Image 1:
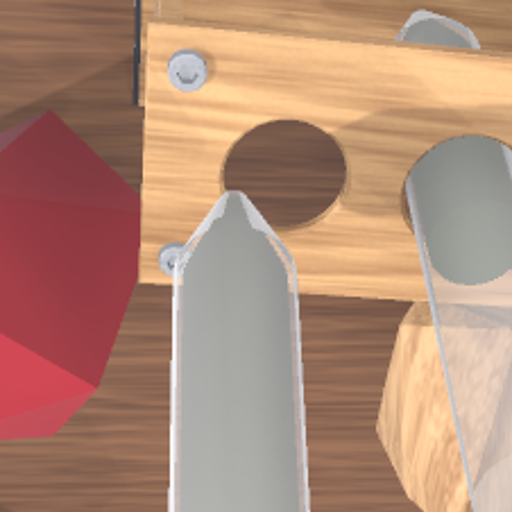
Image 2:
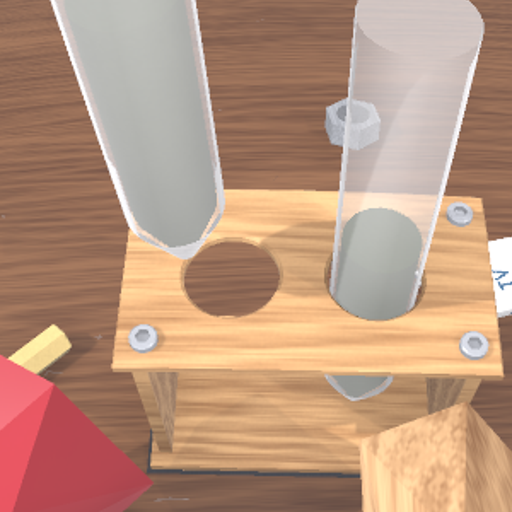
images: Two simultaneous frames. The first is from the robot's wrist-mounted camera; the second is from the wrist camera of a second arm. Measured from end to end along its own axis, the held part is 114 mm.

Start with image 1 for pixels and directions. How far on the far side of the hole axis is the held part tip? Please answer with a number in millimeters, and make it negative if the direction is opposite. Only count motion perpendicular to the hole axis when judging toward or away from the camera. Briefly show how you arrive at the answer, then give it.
Image 1: tip at (233, 202), hole at (285, 180)
Image 2: tip at (185, 249), hole at (231, 274)
Let g be the gap along the axis, d the offset away from image 1's camera, and s the offset to the right in image 1
s ≈ -7.8 mm
In image 1 it looks 2.2 mm out along the axis: 0.54 g + 0.84 d + 0.03 s = 2.2
In image 2 it looks 5.3 mm out along the axis: 0.55 g - 0.83 d + 0.06 s = 5.3
Solving: g = 7.5 mm, d = -2.0 mm
Answer: -2.0
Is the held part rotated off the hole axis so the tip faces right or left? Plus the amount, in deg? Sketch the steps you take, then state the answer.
Tip at (233, 202)
50 mm back along its center line: (238, 472)
If it were straight, that would be at (252, 447)
The difference has a component of 16.4 px left
At about 8.2 px/mm, that's 16.4 / 8.2 = 2.0 mm
Its tail end leans asin(2.0 / 50) = 2° that way, so its tip points right
Answer: right, 2°
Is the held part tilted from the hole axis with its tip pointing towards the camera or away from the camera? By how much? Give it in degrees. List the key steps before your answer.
If it were straight, the held part would be seen about 34° from end-on
It's seen about 39° from end-on
Its tail end leans 39 - 34 = 5° away from the camera, so its tip points towards the camera
Answer: towards, 5°
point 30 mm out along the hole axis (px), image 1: (300, 309)
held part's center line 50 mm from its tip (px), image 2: (140, 65)
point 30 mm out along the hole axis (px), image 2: (222, 171)
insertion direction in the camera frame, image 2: [0.02, 0.37, 0.93]
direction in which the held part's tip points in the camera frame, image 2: [0.05, 0.29, 0.96]
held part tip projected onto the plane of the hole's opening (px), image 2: (189, 271)
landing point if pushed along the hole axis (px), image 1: (231, 172)
